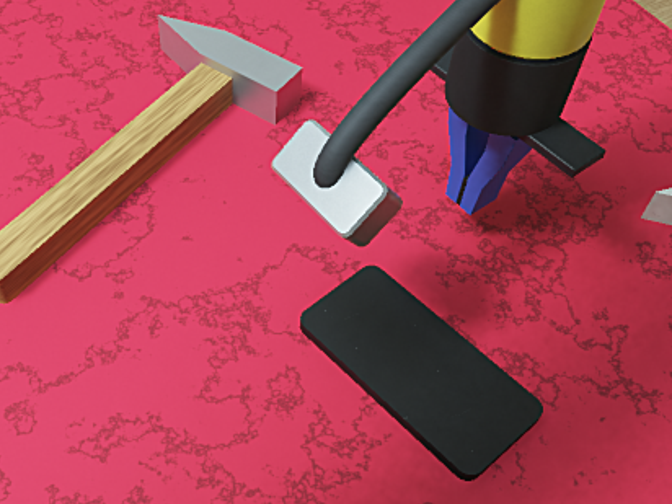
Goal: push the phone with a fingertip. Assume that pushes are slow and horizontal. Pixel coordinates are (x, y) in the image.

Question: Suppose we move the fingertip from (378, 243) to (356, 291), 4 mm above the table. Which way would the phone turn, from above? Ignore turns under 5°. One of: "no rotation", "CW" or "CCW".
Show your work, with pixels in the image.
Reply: In the image, it goes mostly down.
The center of mass is at (416, 364).
The push's line passes left of the center of mass.
Pushing down, left of the center of mass, turns it counterclockwise.
Answer: CCW
